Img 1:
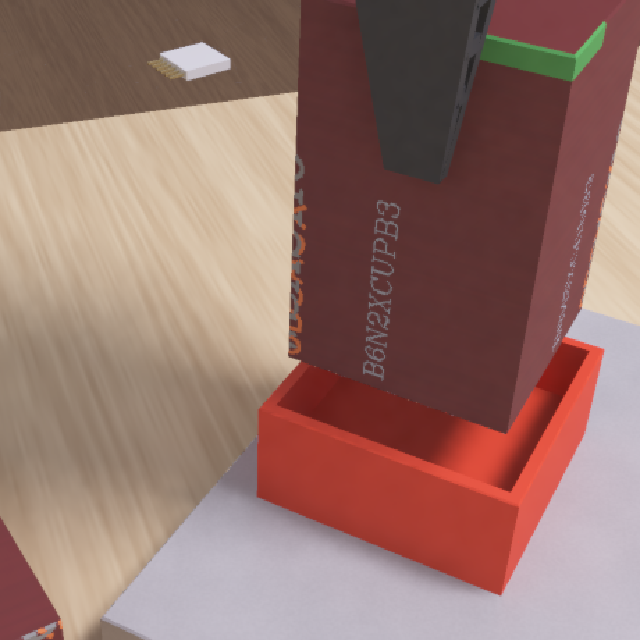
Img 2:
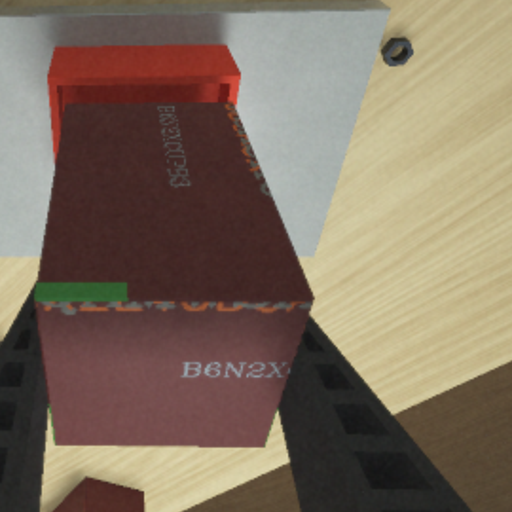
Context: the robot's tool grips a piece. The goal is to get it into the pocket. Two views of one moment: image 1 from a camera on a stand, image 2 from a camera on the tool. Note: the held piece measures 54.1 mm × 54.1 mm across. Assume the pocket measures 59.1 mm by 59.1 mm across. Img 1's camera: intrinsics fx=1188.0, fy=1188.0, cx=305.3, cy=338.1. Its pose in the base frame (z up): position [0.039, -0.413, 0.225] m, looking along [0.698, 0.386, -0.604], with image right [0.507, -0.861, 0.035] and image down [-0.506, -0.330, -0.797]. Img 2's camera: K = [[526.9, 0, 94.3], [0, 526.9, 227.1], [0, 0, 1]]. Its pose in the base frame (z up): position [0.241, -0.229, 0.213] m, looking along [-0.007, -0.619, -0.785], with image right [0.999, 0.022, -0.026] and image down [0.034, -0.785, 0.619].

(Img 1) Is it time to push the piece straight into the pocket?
Yes. It's lined up and straight, so guide it straight in.
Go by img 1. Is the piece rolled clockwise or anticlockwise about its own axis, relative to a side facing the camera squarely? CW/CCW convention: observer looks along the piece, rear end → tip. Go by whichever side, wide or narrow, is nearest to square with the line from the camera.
clockwise
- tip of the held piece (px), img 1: (439, 333)
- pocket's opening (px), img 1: (438, 377)
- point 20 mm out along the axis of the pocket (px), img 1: (447, 311)
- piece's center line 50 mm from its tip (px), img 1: (463, 149)
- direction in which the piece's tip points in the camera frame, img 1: [-0.04, 0.80, 0.60]
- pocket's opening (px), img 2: (140, 159)
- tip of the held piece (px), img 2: (145, 173)
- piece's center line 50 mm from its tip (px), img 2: (154, 268)
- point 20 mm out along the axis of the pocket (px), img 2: (143, 189)
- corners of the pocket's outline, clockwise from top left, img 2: (56, 85), (230, 83), (211, 221), (66, 222)
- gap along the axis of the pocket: 11.9 mm
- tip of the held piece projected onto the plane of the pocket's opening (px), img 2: (144, 155)
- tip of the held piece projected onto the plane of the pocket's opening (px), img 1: (434, 372)
